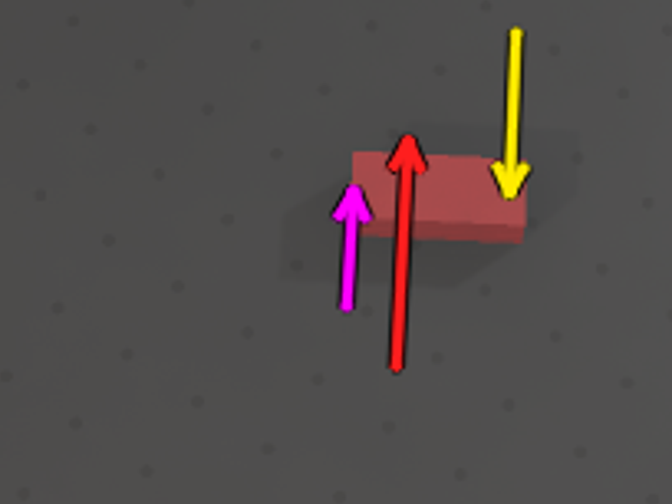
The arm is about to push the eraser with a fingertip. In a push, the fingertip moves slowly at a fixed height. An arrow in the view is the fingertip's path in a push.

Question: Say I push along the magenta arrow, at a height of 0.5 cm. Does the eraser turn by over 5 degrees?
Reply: Yes
